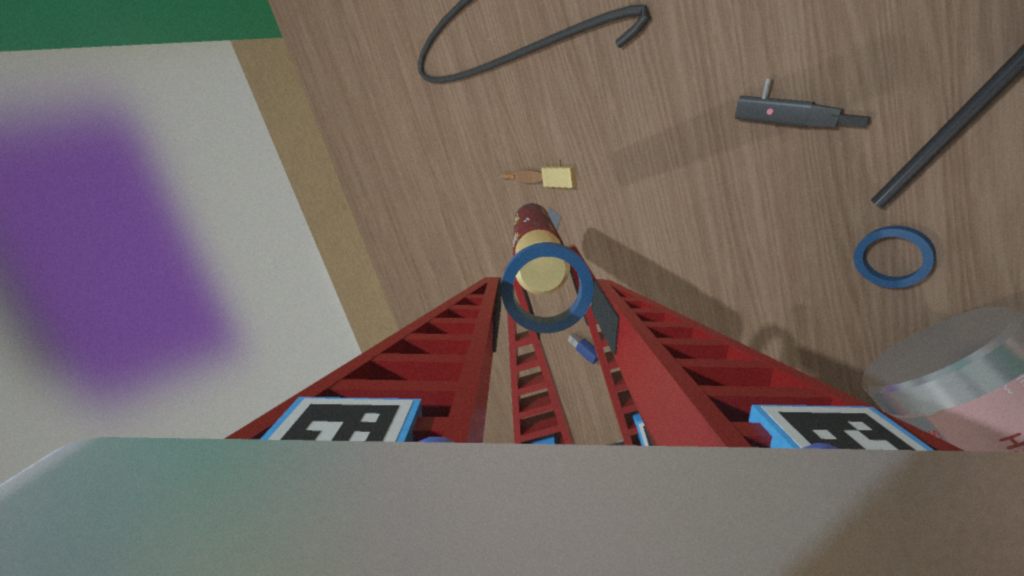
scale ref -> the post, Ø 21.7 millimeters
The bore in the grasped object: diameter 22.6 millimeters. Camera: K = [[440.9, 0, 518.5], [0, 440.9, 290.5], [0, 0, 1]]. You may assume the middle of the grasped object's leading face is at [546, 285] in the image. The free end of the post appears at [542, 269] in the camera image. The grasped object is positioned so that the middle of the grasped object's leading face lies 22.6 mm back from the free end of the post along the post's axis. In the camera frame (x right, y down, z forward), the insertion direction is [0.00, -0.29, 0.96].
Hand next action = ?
It's lined up and straight, so guide it straight on.
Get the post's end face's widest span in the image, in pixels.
45 px
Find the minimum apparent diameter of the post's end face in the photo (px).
44 px
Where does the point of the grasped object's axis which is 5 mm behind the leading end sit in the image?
[547, 289]
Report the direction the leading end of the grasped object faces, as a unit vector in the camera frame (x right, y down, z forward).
[0.00, -0.29, 0.96]
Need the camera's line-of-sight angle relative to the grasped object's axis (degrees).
16 deg
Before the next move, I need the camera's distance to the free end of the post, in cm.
17.2 cm
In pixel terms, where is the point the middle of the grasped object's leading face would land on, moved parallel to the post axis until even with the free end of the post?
[542, 269]
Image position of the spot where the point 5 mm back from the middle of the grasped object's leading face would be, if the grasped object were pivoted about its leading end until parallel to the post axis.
[547, 289]
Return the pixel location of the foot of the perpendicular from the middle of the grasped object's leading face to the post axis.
[546, 285]
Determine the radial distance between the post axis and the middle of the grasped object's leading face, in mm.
0.0 mm
